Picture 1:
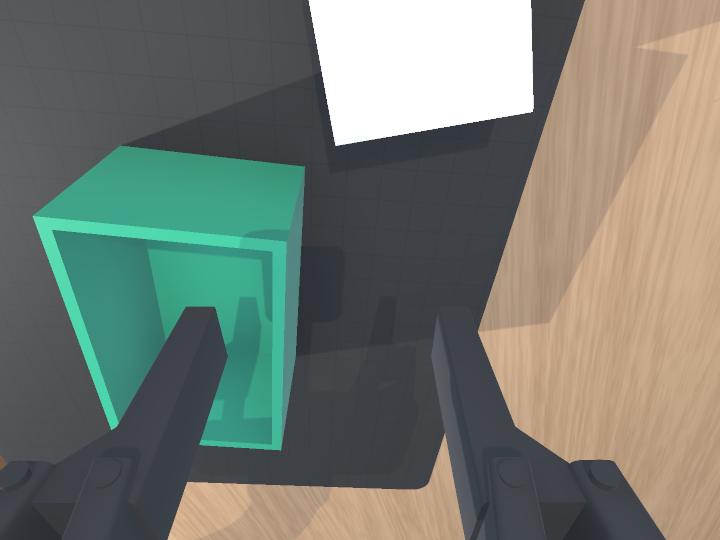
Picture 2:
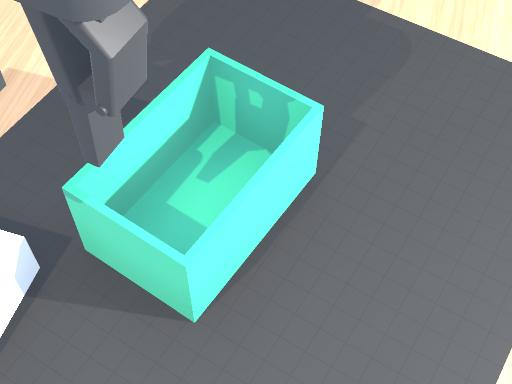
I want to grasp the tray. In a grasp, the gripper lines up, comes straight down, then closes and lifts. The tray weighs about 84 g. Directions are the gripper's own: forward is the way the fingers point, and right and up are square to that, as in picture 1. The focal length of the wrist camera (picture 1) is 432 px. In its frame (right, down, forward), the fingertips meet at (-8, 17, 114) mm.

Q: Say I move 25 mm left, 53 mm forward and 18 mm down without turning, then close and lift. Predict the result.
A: It's held firmly, and lifts cleanly.

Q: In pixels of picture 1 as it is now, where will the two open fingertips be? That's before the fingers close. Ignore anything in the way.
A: (200, 269) and (345, 269)

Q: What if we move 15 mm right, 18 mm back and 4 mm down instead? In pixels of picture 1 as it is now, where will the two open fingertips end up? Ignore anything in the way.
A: (269, 399) and (507, 398)

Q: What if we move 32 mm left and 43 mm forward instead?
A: (159, 245) and (322, 245)

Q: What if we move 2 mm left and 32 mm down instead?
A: (236, 408) and (418, 408)

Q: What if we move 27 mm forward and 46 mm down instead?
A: (262, 370) and (411, 370)

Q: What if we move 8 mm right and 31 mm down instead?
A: (268, 406) and (451, 406)

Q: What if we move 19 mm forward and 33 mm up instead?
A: (216, 185) and (437, 185)

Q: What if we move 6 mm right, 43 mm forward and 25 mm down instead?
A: (278, 300) and (427, 300)
